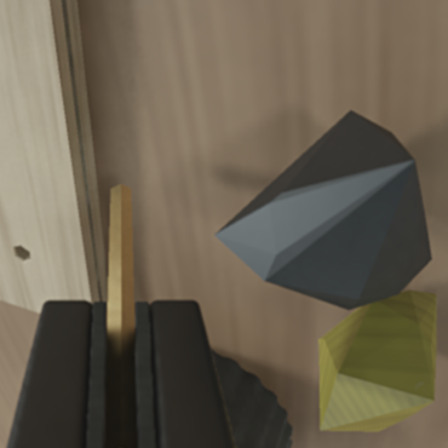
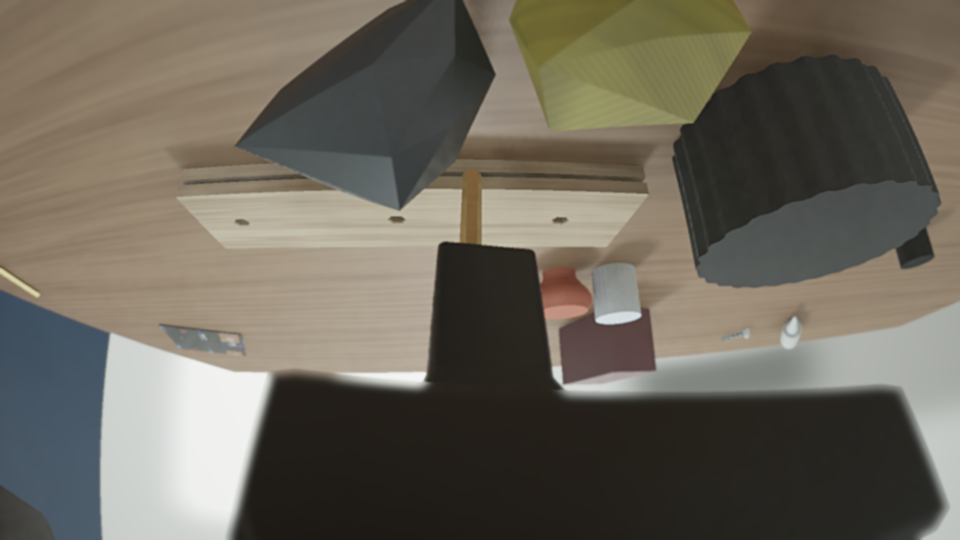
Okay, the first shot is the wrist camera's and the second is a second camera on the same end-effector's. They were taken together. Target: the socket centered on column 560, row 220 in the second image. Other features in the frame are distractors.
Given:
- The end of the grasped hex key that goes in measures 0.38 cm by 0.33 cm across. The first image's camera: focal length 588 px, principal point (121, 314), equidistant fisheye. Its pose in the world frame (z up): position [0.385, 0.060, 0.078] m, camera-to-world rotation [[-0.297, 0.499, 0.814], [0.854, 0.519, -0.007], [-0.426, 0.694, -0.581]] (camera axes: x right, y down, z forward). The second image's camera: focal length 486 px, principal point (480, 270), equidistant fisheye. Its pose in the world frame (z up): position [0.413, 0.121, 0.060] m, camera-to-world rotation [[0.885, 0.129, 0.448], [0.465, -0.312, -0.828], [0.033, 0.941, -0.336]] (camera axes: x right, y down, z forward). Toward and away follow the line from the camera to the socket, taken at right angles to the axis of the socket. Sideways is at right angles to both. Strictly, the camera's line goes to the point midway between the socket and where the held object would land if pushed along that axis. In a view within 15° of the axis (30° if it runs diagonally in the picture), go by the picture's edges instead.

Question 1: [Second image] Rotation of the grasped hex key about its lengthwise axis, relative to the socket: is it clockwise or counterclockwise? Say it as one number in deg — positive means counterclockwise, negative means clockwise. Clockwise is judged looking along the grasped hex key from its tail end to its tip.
-3
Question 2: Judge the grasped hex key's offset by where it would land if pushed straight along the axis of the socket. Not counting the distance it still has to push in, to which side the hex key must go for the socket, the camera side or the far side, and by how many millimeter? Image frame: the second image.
To the far side, 30 mm.
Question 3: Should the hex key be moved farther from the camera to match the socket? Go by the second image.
Yes
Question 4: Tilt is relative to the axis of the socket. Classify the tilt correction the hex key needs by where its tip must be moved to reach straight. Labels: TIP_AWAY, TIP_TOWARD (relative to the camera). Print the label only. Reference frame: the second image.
TIP_TOWARD
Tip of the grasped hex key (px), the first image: (121, 193)
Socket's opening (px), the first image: (22, 253)
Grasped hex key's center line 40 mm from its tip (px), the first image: (121, 392)
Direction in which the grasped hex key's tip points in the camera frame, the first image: [0.00, -0.70, 0.71]
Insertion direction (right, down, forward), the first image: [0.43, -0.69, 0.58]
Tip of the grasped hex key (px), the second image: (472, 175)
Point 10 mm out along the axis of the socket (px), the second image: (563, 257)
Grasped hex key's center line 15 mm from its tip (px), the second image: (471, 223)
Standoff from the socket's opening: 3 mm
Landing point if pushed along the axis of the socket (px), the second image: (471, 163)
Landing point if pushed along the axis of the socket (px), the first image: (127, 184)
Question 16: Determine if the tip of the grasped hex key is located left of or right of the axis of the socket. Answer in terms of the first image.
Right
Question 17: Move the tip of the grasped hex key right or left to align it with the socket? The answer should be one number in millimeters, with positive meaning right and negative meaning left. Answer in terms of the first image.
-7
